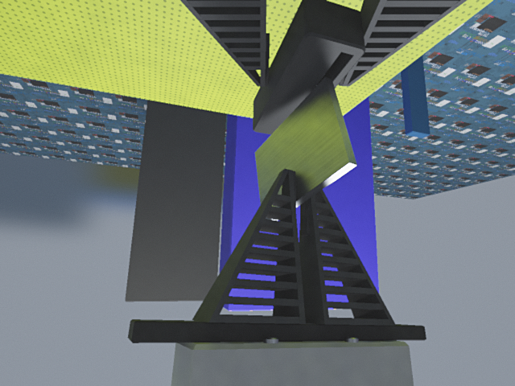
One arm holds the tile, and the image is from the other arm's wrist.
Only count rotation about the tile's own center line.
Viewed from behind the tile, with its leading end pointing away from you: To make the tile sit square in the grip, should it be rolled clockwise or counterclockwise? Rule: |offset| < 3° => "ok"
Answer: counterclockwise
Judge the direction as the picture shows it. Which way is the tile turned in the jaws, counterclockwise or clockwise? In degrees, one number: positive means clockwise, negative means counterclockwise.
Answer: 6.3
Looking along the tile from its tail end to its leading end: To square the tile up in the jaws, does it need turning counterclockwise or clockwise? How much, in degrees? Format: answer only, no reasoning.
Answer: counterclockwise, 6.3°
